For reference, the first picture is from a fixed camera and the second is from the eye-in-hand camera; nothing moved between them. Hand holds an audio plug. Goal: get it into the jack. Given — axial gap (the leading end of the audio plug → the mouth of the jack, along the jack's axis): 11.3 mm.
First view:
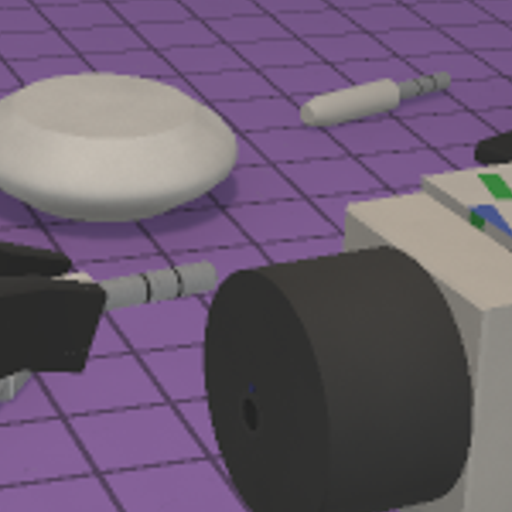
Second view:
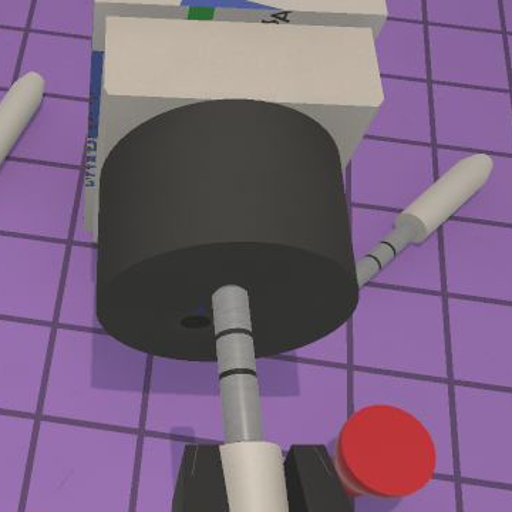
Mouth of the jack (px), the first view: (250, 414)
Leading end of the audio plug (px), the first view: (212, 275)
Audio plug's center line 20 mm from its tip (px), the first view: (129, 291)
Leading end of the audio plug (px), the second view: (229, 291)
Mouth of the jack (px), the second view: (195, 322)
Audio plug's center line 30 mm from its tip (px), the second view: (245, 451)
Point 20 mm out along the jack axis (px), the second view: (198, 402)
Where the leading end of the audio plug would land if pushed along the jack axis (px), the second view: (226, 238)
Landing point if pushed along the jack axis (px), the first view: (258, 267)

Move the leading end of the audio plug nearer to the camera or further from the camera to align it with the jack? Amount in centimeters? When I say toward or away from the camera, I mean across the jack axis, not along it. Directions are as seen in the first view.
Further, 1.74 cm

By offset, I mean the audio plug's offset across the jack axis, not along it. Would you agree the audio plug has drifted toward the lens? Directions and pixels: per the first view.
Yes

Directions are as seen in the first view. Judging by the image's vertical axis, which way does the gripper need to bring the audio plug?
Down

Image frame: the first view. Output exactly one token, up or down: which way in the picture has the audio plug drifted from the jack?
up

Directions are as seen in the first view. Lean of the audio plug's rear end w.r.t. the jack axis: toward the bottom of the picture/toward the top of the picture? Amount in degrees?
Down, 1 deg

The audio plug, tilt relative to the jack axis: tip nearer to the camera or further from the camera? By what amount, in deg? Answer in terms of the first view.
Further, 2 deg

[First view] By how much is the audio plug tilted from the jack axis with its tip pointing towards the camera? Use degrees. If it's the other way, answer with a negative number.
-2

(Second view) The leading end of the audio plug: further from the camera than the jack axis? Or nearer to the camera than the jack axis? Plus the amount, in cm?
Nearer, 3.48 cm

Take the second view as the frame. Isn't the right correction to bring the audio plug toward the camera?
No
